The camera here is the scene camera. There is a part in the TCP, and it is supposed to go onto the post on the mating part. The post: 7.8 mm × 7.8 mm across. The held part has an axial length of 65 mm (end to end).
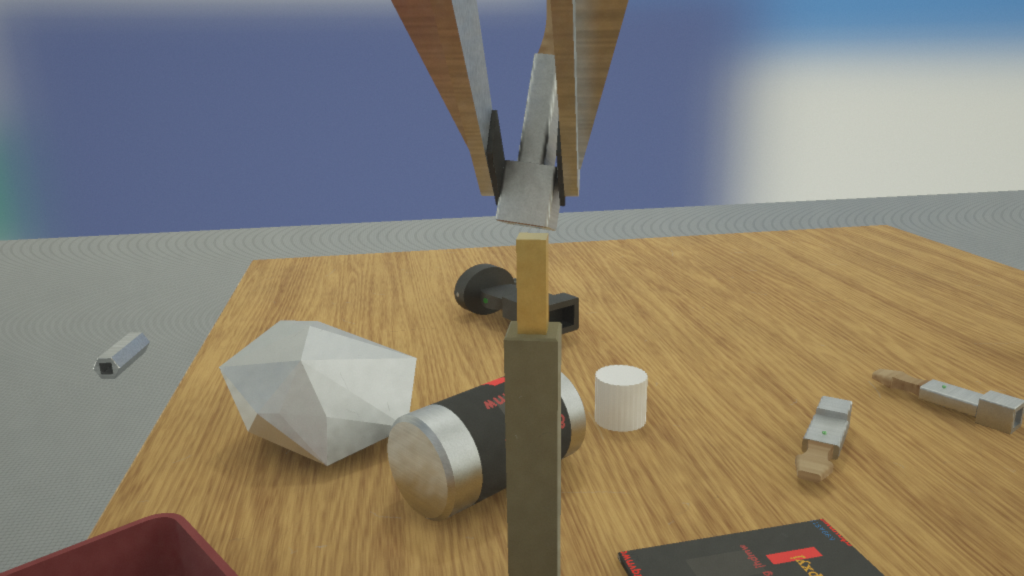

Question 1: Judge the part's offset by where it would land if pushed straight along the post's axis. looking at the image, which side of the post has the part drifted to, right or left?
left
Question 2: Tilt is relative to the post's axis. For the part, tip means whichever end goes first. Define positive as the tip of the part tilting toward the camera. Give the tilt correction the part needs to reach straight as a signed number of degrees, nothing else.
-14
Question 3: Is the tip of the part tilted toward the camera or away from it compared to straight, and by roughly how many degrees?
Toward the camera, 14°
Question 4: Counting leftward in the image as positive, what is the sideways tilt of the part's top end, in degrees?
-10°
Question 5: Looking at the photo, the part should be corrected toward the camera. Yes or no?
No
